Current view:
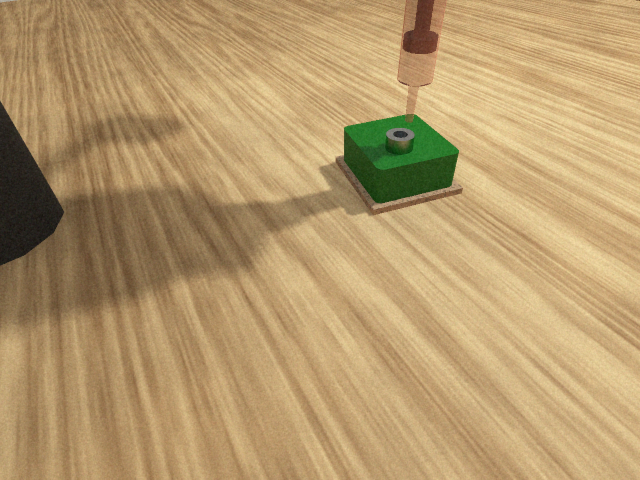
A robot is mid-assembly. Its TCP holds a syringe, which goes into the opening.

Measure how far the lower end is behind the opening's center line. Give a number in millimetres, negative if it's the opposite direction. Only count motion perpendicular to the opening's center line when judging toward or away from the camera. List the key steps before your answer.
Lower end at (408, 120), opening at (400, 134)
Gap along the axis ≈ 7.3 mm
Pushed straight in, it lands at (407, 132)
Its miss has a component of 2.1 px away from the viewer
Scale that way ≈ 0.82 px/mm
Offset = 2.1 / 0.82 = 2.6 mm
Answer: 2.6

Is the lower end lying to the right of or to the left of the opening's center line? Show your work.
Lower end at (408, 120), opening at (400, 134)
Gap along the axis ≈ 7.3 mm
Pushed straight in, it lands at (407, 132)
Its miss has a component of 6.9 px to the right
Scale that way ≈ 1.76 px/mm
Offset = 6.9 / 1.76 = 3.9 mm
Answer: Right

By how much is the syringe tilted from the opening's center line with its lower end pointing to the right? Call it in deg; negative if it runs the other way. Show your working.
Lower end at (408, 120)
50 mm back along its center line: (422, 24)
If it were straight, that would be at (420, 23)
The difference has a component of 2.2 px to the right
At about 2.13 px/mm, that's 2.2 / 2.13 = 1.0 mm
Its tail end leans asin(1.0 / 50) = 1° that way, so its lower end points to the left
Answer: -1
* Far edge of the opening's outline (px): (400, 130)
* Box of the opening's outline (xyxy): [393, 130, 407, 137]
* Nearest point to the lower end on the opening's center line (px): (401, 122)
